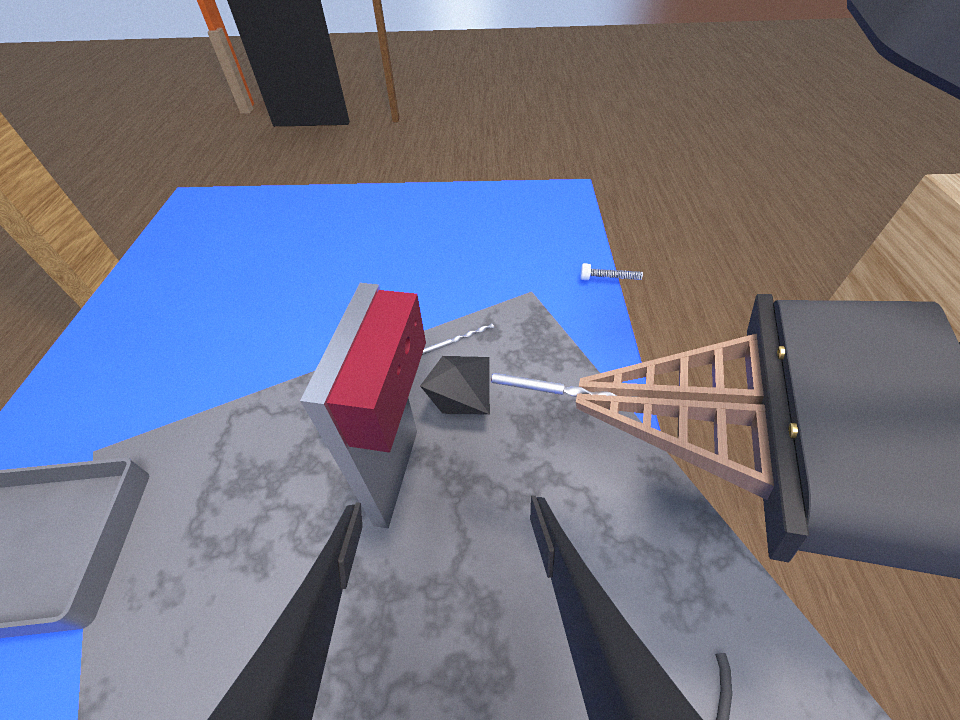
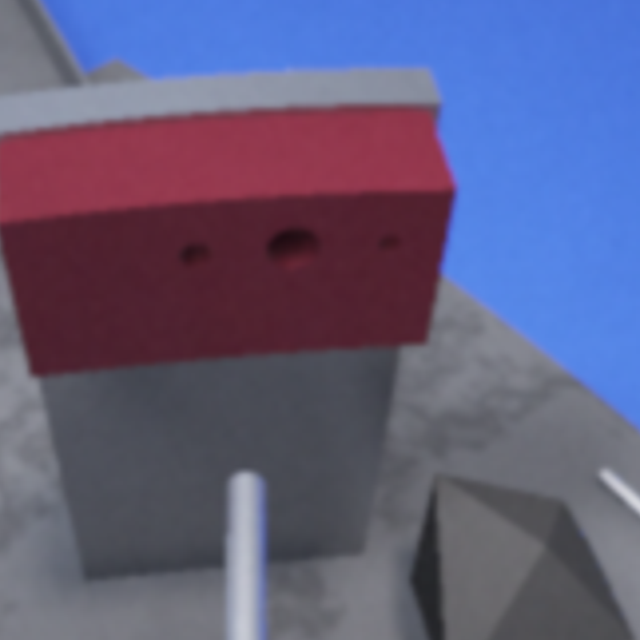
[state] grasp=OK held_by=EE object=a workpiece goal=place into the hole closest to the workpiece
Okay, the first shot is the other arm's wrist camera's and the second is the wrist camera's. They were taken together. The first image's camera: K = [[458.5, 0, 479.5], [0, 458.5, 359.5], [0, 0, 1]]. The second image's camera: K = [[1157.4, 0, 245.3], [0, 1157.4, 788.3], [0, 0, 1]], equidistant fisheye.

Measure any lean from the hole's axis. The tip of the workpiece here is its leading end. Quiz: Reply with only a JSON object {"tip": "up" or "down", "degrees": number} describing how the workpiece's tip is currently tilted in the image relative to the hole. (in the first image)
{"tip": "up", "degrees": 2}
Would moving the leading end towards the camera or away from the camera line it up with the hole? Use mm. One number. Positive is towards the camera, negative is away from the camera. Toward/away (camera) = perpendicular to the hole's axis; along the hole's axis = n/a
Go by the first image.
3
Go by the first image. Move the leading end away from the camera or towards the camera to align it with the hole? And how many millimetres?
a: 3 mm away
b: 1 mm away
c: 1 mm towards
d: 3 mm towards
d
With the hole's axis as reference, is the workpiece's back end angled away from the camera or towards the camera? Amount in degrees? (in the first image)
Towards, 7°
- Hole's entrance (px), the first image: (398, 369)
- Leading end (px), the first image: (492, 377)
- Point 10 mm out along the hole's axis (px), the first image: (420, 372)
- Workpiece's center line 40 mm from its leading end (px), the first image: (583, 393)
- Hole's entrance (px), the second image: (195, 255)
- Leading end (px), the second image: (246, 481)
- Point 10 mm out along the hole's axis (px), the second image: (201, 301)
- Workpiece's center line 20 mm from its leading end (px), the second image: (246, 609)
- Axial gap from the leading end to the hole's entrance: 42 mm
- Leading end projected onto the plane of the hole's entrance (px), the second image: (214, 258)
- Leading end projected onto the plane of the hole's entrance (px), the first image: (400, 366)
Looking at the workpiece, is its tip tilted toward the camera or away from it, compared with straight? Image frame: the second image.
away
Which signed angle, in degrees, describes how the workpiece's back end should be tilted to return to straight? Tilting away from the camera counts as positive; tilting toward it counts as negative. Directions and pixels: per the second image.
+5°
